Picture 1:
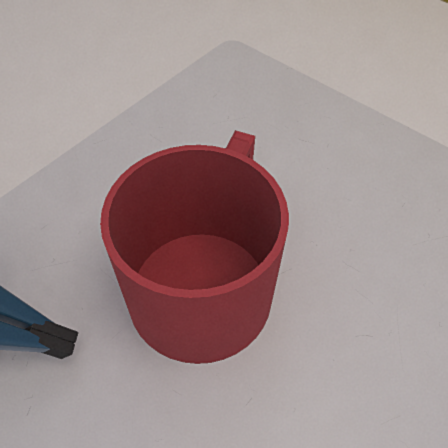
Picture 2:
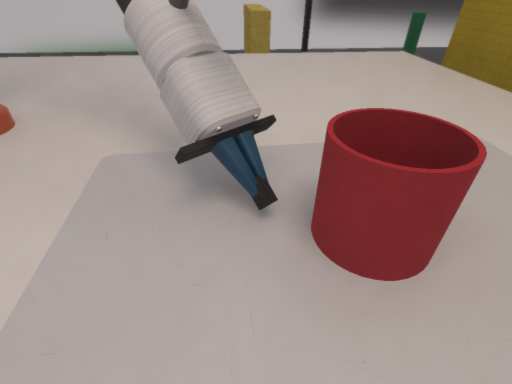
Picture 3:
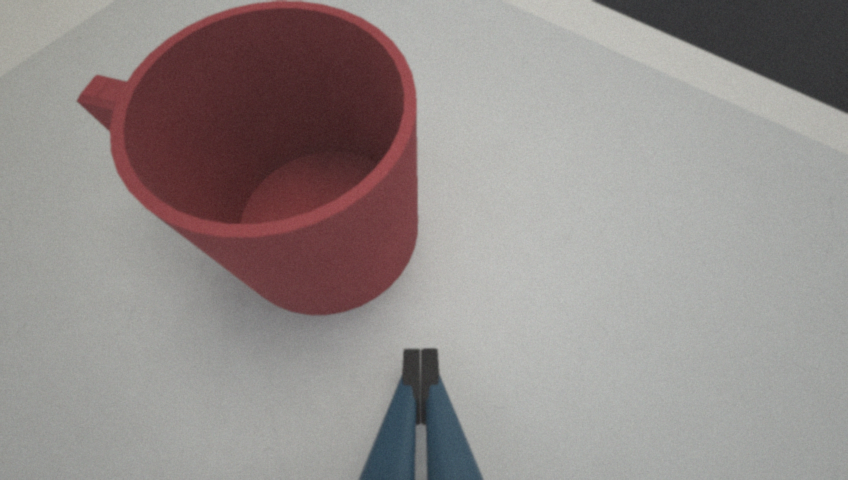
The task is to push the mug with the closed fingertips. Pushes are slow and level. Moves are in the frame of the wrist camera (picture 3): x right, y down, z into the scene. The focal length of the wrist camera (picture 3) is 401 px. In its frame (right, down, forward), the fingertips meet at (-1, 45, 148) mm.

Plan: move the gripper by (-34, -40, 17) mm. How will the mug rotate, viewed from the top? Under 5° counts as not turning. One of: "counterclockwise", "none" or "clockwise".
none
